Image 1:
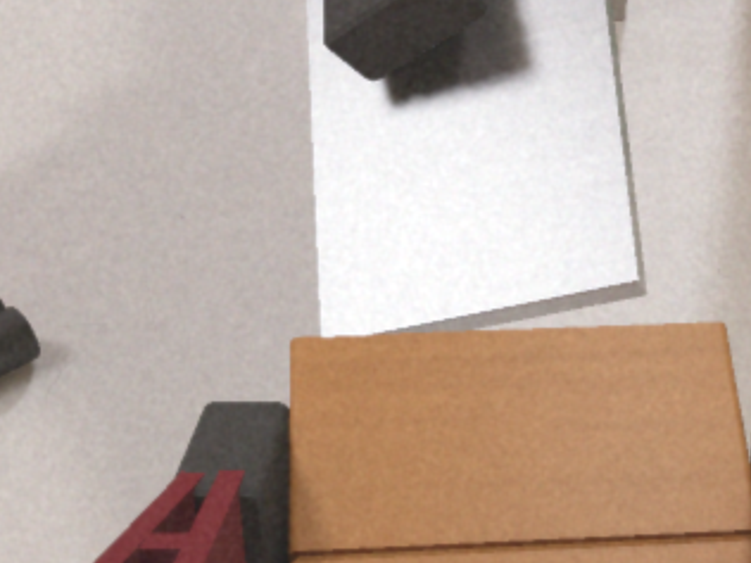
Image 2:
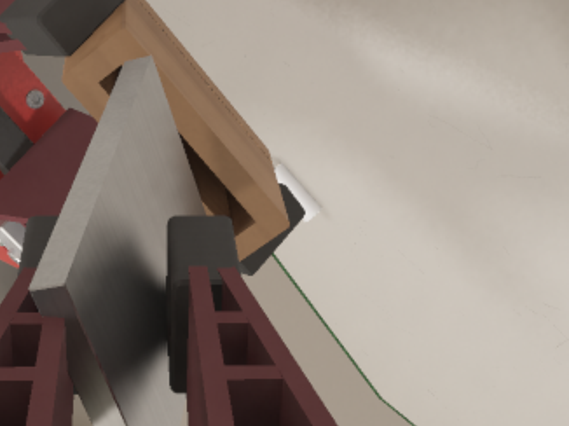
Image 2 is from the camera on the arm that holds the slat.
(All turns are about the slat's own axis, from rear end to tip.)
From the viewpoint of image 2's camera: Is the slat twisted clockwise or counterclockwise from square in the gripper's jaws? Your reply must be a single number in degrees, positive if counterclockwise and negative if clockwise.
+19
